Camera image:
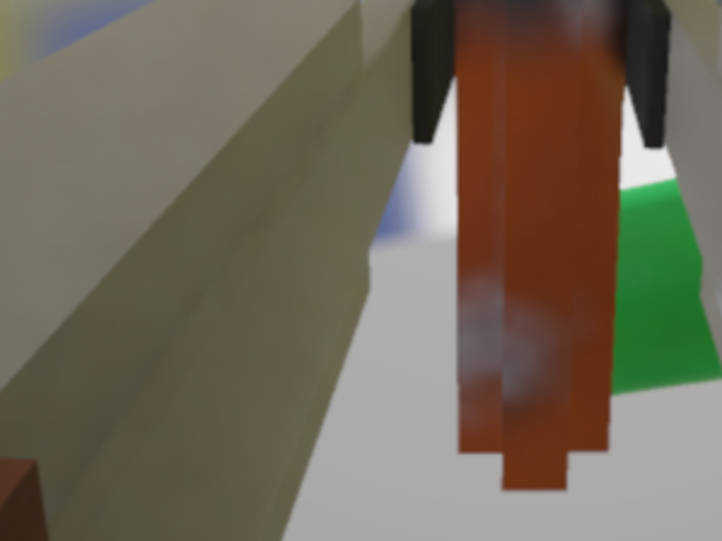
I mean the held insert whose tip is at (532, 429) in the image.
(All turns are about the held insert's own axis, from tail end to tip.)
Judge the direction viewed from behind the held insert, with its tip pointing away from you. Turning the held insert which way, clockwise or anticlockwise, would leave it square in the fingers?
Clockwise
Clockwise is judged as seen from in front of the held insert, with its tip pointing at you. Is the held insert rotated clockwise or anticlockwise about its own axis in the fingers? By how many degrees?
2° clockwise
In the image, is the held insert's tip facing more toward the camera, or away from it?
Away
